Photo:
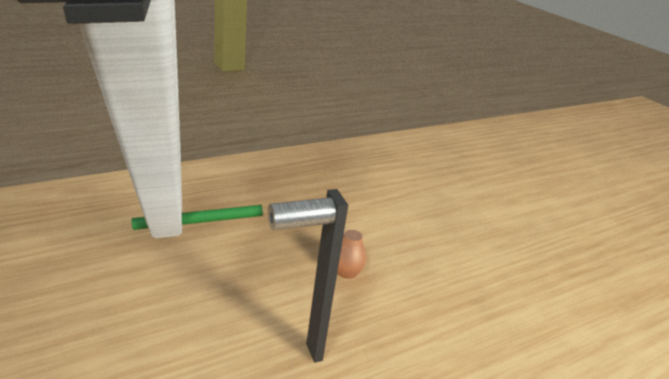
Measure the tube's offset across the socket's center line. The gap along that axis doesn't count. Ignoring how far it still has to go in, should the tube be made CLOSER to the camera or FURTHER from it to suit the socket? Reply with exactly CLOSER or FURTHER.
CLOSER
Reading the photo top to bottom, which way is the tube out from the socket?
Toward the top
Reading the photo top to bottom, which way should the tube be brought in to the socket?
Toward the bottom
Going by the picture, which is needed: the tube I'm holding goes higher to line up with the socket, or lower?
lower
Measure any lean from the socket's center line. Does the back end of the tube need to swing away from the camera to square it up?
No
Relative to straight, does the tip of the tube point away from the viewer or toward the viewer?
toward
